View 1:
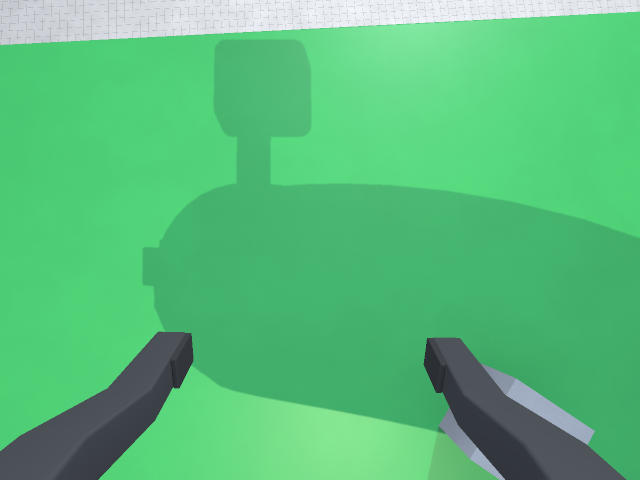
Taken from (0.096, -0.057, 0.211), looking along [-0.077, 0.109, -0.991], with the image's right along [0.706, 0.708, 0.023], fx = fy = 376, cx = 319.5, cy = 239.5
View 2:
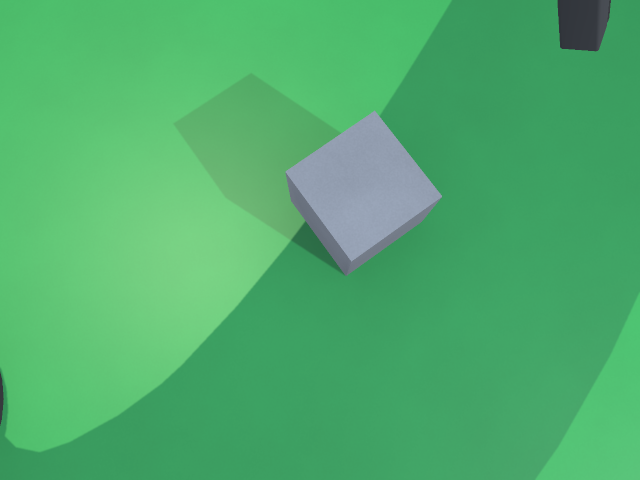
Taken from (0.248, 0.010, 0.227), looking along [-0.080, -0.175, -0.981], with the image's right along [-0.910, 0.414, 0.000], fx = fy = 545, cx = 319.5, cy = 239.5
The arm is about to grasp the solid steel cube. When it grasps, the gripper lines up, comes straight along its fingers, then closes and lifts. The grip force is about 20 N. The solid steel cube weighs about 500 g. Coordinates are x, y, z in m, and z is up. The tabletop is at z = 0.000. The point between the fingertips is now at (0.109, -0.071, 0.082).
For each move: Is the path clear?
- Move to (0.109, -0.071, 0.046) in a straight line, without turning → Yes.
